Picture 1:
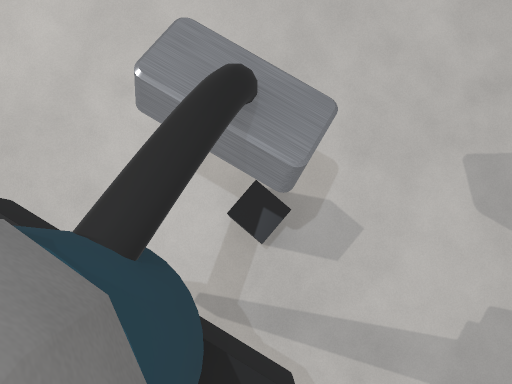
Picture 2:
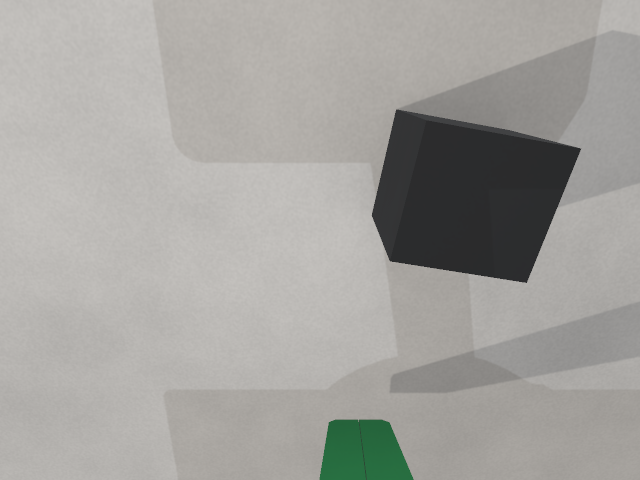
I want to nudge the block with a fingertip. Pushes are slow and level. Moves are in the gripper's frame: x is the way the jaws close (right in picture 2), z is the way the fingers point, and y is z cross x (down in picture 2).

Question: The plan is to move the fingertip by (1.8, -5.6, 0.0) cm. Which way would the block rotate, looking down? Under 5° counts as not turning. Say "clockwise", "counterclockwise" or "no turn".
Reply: counterclockwise

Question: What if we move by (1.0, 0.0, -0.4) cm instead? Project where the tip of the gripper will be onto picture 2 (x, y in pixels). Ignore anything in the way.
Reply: (401, 440)
